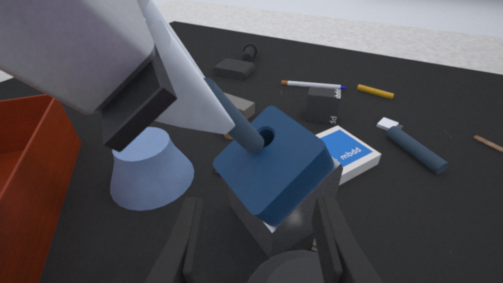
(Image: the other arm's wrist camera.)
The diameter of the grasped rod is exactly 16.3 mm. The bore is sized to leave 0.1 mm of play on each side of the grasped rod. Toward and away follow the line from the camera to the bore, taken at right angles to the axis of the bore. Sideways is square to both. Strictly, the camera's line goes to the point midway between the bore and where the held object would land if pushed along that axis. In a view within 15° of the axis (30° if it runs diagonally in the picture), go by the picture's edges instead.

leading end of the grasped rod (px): (254, 144)
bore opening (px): (263, 137)
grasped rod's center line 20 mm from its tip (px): (243, 133)
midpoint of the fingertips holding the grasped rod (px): (223, 117)
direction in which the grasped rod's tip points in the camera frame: [0.39, 0.40, 0.82]
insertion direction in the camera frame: [0.44, 0.49, 0.75]
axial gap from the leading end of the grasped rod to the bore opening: 0.18 cm
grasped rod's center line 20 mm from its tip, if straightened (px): (242, 130)
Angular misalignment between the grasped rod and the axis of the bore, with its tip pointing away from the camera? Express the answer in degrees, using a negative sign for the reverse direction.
7.3
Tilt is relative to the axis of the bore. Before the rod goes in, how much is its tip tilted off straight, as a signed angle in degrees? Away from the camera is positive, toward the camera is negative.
+7.3°
